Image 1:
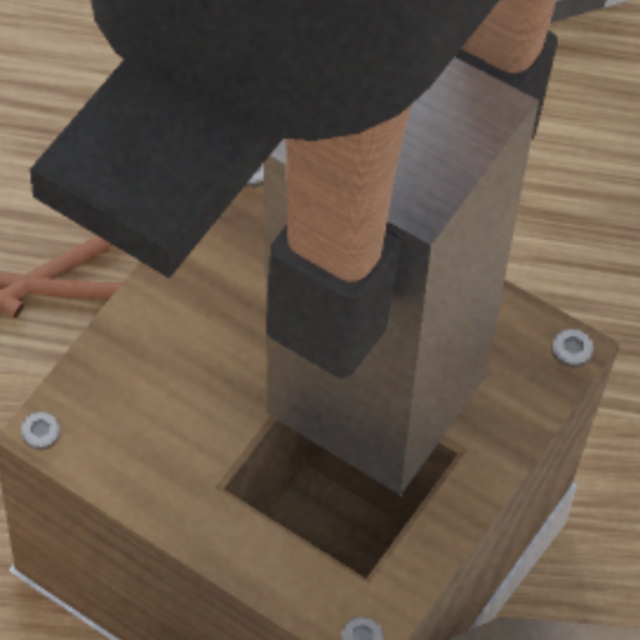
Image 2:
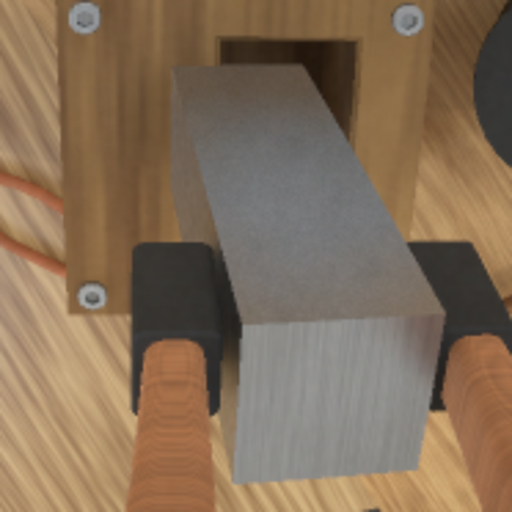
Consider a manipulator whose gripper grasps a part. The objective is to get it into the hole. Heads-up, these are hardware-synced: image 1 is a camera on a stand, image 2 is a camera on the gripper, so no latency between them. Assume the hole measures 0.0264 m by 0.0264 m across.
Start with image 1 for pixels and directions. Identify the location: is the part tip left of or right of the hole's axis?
Right

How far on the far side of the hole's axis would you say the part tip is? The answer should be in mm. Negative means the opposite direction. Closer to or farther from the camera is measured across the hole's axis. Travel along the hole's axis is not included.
9.9

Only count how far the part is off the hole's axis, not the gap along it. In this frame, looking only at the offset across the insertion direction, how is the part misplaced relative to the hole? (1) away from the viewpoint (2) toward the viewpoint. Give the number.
1

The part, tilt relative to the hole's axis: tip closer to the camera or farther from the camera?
Farther

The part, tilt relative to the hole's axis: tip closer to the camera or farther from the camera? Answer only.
Farther

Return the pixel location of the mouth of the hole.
(340, 468)

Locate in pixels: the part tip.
(376, 395)

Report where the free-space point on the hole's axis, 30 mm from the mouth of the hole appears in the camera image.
(352, 381)

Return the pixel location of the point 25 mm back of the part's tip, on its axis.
(382, 327)

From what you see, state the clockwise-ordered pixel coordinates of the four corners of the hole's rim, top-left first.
(316, 366), (458, 450), (366, 576), (223, 486)

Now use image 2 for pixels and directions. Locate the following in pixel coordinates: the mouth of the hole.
(286, 106)

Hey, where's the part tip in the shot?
(235, 125)

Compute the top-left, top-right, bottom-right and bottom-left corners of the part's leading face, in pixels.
(171, 66), (302, 64), (294, 181), (170, 185)

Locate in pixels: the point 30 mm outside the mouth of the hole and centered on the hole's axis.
(307, 173)

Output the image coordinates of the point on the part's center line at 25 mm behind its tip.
(257, 185)

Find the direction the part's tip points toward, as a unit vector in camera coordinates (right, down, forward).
[-0.07, -0.44, 0.89]

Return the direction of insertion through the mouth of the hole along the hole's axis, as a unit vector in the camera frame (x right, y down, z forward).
[0.00, -0.44, 0.90]

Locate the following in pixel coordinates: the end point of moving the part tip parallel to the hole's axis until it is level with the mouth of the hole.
(232, 109)

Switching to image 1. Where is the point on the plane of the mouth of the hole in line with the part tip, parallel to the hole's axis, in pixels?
(372, 417)
